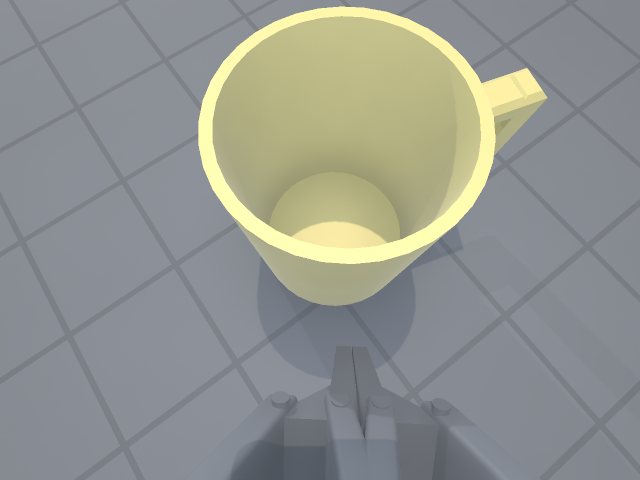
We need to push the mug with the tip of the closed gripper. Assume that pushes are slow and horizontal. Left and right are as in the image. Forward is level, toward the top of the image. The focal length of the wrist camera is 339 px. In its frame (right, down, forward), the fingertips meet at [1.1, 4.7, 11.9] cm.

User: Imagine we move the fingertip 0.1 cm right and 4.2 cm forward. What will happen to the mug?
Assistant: It slides along with almost no turn.

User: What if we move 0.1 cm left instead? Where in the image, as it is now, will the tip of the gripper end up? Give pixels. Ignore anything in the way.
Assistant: [346, 374]

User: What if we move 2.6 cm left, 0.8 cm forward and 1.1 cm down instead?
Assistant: [280, 350]

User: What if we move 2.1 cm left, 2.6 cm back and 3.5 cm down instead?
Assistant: [295, 431]
